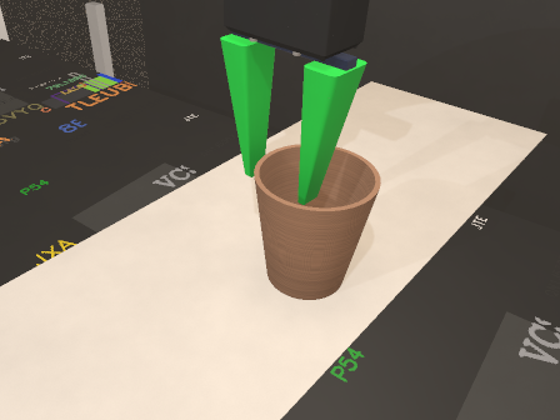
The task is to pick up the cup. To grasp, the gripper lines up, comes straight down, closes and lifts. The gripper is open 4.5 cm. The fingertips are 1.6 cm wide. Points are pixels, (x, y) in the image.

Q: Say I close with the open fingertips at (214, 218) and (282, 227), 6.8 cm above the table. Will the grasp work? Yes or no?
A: No
